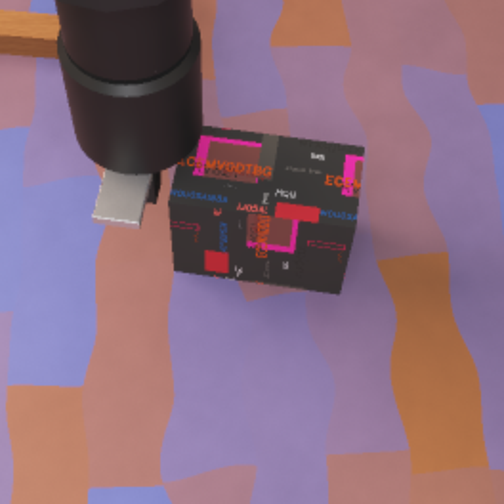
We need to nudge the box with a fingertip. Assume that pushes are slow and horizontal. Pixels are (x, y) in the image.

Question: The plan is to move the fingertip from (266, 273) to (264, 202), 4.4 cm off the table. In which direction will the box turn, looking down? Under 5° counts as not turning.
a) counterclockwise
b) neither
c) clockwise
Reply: b
